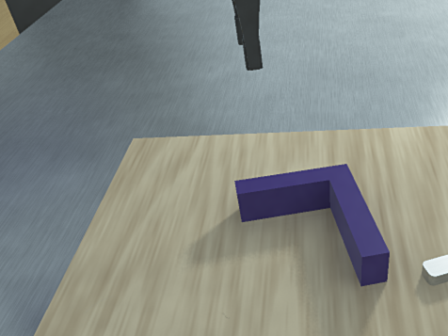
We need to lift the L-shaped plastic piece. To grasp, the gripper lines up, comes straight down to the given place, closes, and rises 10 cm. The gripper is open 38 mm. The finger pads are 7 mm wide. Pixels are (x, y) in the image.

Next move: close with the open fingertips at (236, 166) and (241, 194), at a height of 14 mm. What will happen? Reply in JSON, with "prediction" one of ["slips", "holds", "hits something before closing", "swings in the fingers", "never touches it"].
{"prediction": "hits something before closing"}
